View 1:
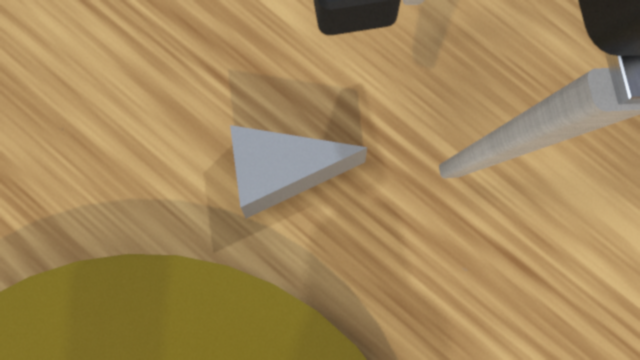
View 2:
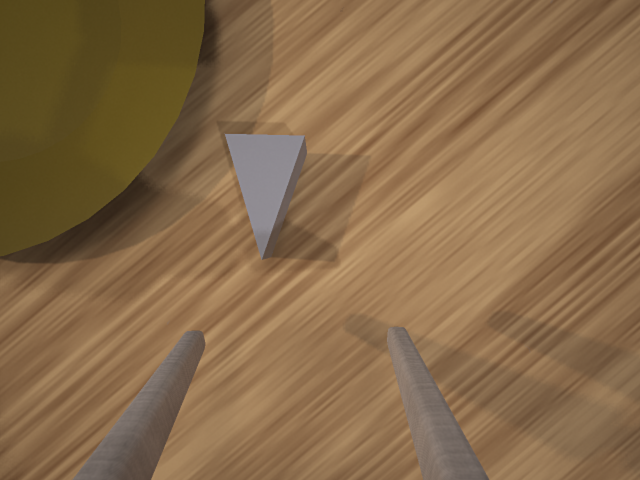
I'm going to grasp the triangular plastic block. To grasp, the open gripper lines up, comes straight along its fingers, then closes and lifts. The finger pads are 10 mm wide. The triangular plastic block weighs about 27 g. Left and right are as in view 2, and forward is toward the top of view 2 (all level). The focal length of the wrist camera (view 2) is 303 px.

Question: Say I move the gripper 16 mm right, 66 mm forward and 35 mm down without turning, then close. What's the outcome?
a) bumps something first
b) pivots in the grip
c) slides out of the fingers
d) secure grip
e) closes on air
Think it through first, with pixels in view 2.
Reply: Open fingertips: (261, 185) and (402, 182)
Their height above the table: 15 mm
Way in: a finger hits the triangular plastic block at (253, 202).
Answer: a

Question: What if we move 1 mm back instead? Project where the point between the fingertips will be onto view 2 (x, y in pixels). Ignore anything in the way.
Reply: (295, 340)

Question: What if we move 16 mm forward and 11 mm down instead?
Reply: (298, 290)

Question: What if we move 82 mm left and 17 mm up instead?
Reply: (44, 352)

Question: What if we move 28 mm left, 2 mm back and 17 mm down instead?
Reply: (235, 329)
